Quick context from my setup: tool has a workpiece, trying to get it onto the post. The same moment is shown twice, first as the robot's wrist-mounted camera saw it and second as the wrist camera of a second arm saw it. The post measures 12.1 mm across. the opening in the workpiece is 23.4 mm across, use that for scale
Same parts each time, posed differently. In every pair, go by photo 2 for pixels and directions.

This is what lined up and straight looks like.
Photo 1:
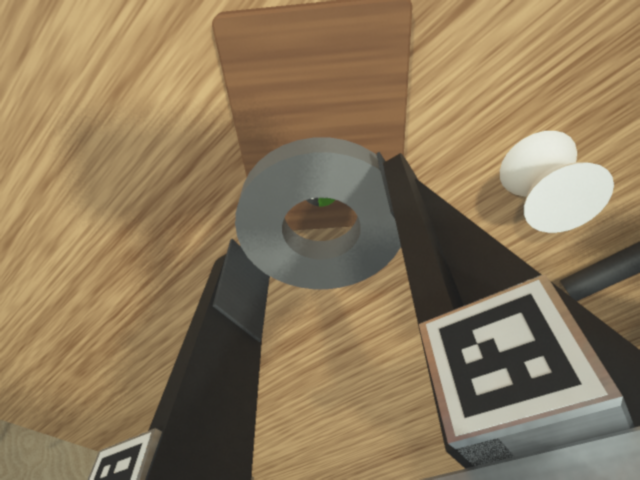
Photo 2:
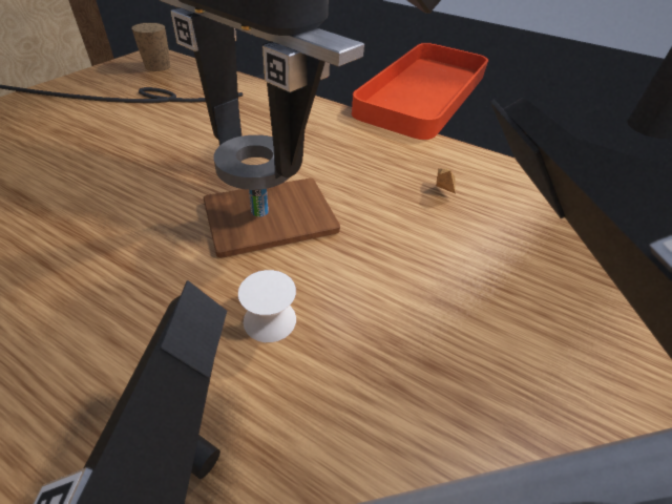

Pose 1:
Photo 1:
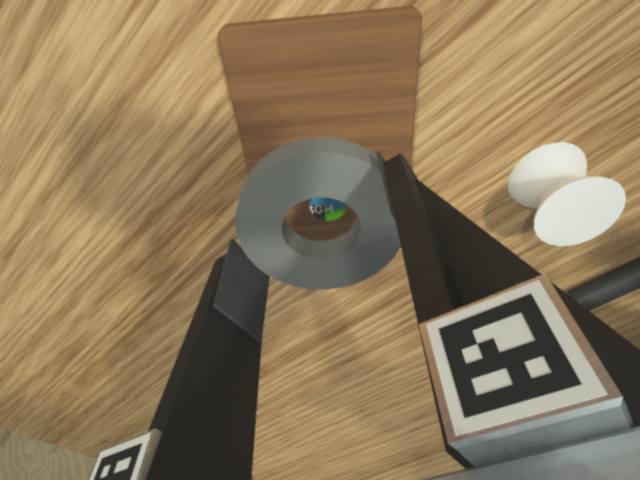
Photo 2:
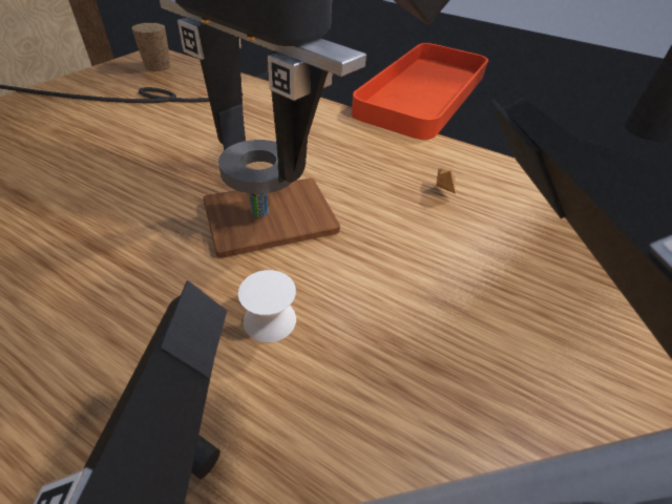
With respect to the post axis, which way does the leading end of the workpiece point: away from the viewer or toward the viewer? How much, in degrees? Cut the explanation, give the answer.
0.0°

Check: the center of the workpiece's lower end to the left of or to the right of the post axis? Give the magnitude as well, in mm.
2 mm right

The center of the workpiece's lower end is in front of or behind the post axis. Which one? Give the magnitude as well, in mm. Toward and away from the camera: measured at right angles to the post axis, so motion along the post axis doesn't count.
3 mm behind

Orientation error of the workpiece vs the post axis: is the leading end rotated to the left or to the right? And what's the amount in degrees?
0.0°

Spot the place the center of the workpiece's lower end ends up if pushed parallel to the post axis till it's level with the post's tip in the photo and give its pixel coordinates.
(260, 179)
